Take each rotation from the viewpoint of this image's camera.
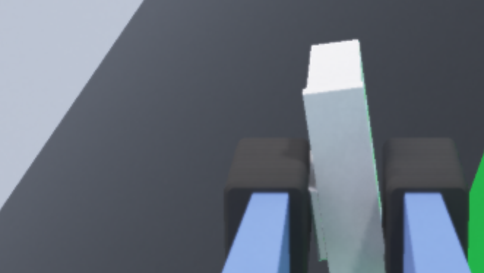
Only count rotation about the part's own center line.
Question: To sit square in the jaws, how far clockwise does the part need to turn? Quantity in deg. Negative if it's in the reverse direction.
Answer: 8
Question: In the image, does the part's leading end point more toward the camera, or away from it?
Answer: Away
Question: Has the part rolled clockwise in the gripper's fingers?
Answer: No
